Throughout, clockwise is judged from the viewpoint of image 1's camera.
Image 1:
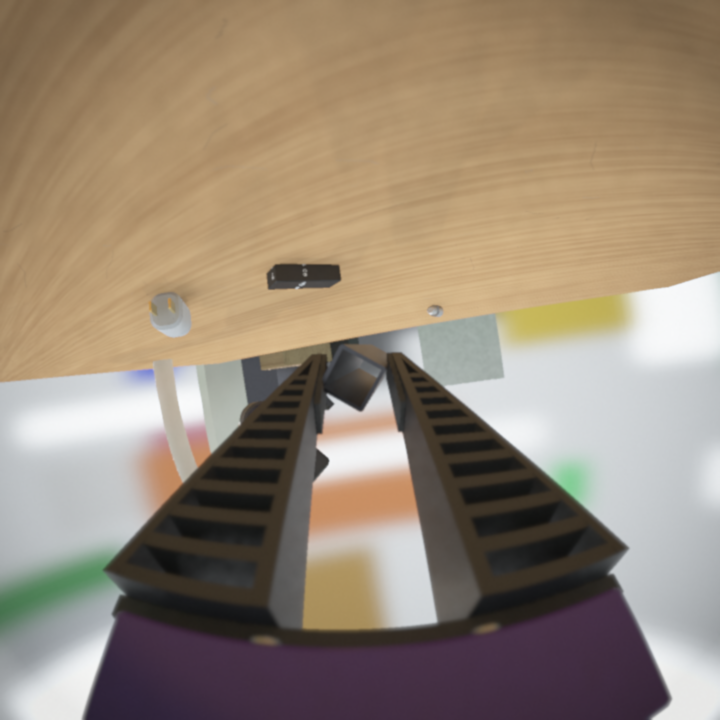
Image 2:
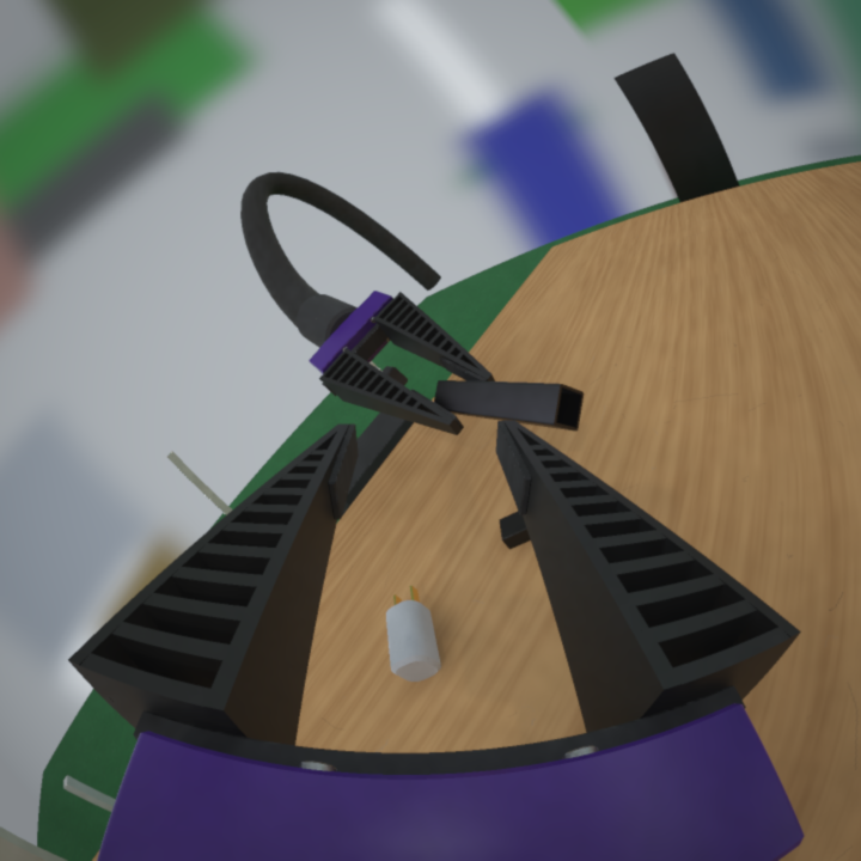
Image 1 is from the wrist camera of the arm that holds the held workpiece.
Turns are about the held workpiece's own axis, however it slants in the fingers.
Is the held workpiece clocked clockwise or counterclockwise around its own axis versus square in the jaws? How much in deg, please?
clockwise, 29°
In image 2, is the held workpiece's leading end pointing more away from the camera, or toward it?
toward
